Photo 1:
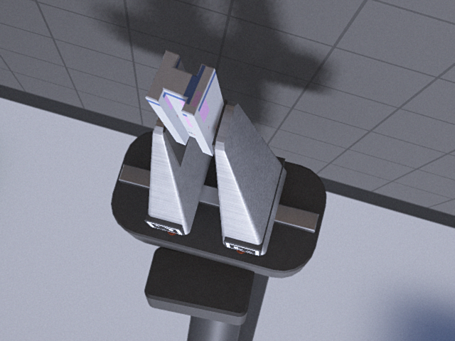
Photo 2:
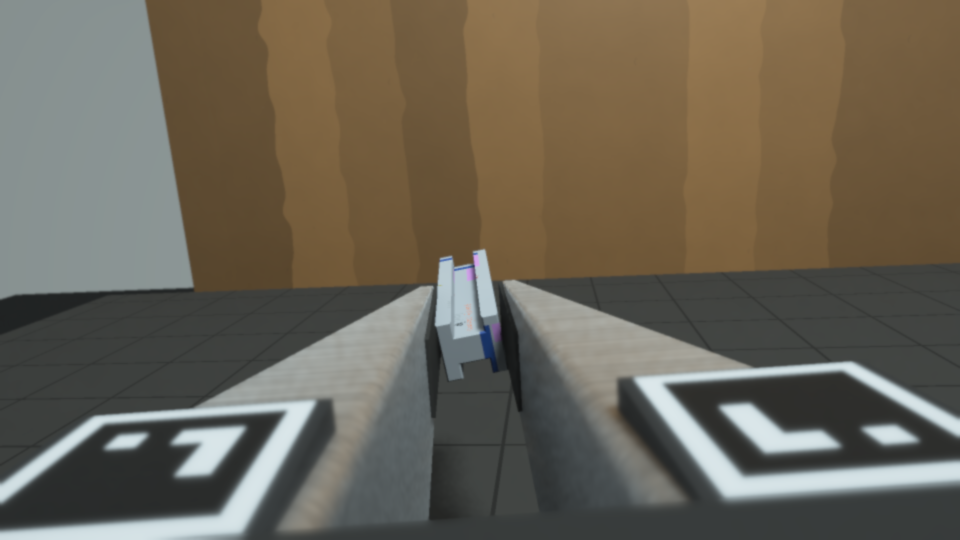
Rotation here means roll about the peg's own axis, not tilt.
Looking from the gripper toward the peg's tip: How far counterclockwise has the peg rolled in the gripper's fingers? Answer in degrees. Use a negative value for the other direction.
8

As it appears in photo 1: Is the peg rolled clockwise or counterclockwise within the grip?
clockwise

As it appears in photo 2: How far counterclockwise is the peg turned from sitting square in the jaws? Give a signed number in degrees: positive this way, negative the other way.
8
